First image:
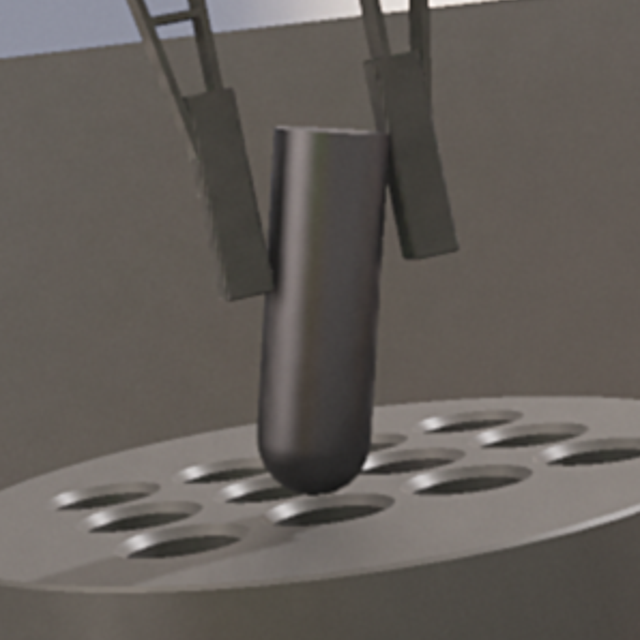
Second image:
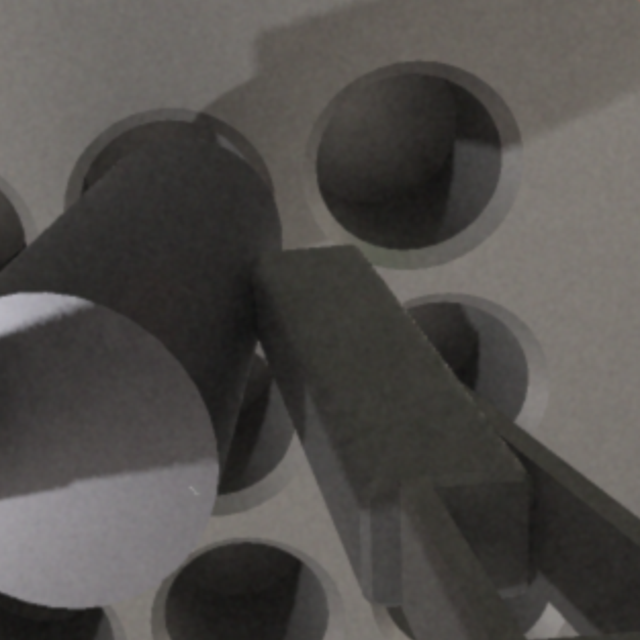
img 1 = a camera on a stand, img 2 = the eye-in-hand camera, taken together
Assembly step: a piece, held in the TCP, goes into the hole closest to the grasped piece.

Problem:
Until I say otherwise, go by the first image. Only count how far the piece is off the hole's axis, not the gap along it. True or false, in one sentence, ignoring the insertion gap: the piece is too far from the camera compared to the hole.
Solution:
False, it is not too far from the camera.
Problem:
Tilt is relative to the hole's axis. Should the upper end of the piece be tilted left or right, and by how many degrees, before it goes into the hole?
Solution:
Left, 12 degrees
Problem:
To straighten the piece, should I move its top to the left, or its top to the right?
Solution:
Top to the left
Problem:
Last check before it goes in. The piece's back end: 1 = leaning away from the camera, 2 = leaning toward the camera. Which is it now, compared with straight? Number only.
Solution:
2
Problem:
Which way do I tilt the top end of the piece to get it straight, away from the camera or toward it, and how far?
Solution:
Away from the camera, 2 degrees
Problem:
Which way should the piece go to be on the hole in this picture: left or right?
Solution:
right
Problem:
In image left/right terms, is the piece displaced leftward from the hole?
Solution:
Yes
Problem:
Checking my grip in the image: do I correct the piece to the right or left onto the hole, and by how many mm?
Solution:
Right, 3 mm
